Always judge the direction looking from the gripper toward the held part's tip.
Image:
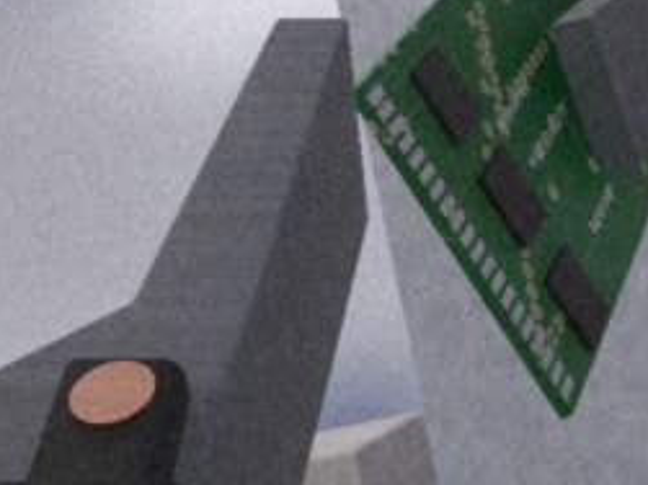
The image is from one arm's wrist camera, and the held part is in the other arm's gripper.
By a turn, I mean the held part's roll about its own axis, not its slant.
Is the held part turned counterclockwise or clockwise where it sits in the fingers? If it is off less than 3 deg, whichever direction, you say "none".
clockwise
